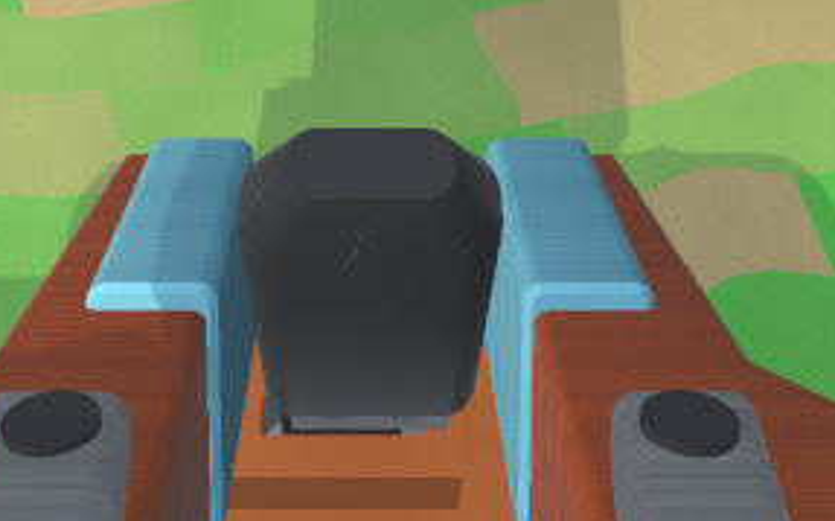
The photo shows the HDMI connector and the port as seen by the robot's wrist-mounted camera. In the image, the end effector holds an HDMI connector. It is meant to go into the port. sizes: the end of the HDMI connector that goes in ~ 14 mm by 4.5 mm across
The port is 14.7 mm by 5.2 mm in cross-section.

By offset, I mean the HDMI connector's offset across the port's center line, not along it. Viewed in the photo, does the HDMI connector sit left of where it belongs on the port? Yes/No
No
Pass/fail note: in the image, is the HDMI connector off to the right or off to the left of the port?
Off to the right
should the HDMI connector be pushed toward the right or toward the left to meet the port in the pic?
toward the left
